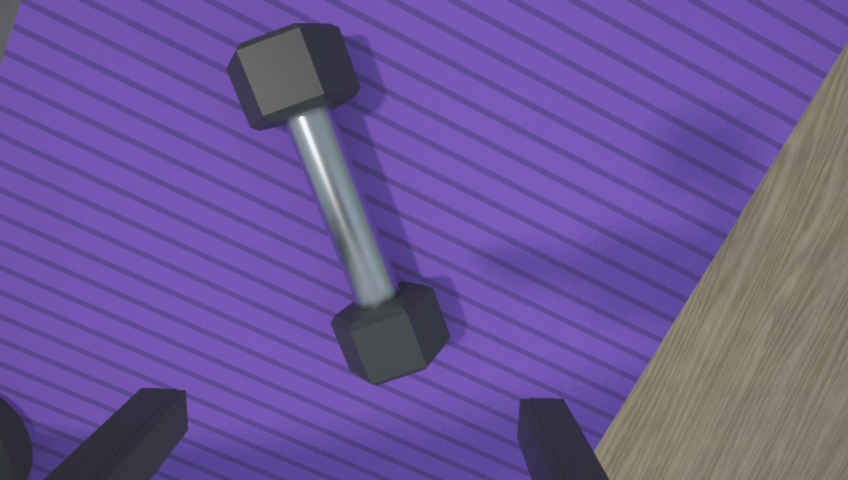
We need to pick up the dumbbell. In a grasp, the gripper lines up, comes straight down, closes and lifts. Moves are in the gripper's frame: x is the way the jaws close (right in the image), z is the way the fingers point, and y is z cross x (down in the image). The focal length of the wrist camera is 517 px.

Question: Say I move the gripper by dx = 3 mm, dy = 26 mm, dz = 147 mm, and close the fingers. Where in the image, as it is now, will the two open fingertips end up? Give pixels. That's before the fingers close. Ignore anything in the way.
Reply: (325, 302) and (461, 306)

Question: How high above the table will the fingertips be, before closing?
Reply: 39 mm

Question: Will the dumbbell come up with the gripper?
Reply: No

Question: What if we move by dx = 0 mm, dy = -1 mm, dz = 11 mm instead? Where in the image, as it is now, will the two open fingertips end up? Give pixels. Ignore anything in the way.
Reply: (209, 377) and (508, 385)
